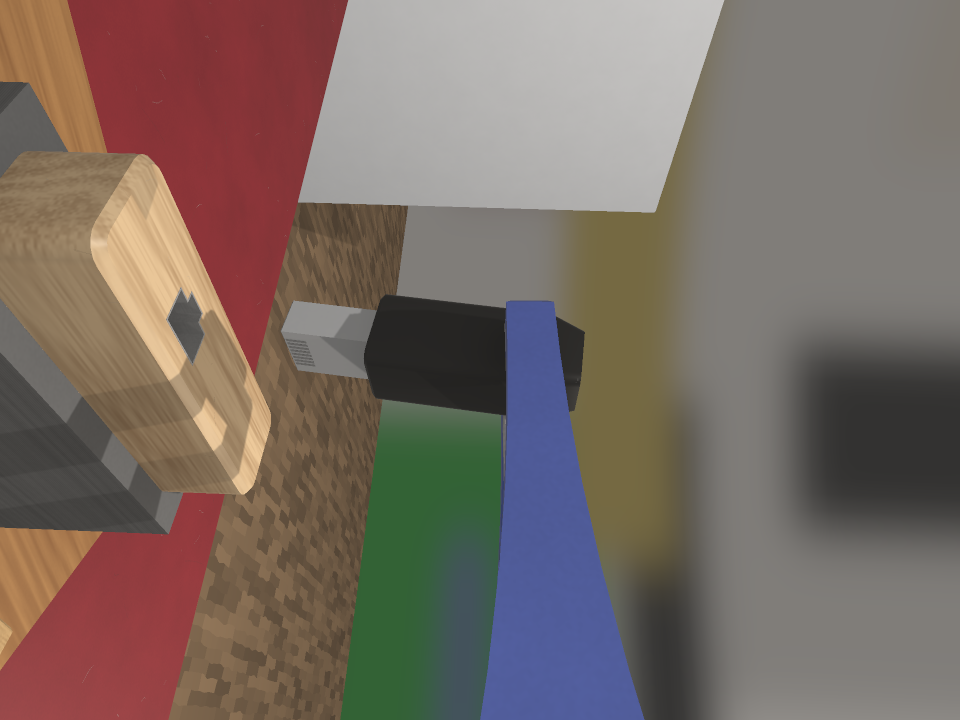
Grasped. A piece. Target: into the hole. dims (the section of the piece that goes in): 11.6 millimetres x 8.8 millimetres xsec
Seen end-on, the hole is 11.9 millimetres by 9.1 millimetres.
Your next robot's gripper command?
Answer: Swing the piece's tail end 4.9° up in the image and 4.1° away from the camera, pivoting on its tip. Turn it 3.7° clockwise, as seen from its tail end. Shift the piece 0.9 mm up in the image and 0.7 mm away from the camera. Then guide it straight in.
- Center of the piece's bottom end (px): x=294, y=336
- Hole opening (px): x=186, y=327
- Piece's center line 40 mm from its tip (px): x=522, y=364
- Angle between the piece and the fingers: 81.2°
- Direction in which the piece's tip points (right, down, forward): [-0.99, -0.12, 0.09]
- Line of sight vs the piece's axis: 68.6°
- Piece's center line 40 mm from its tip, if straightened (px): x=523, y=343
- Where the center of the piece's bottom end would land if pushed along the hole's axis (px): x=184, y=332
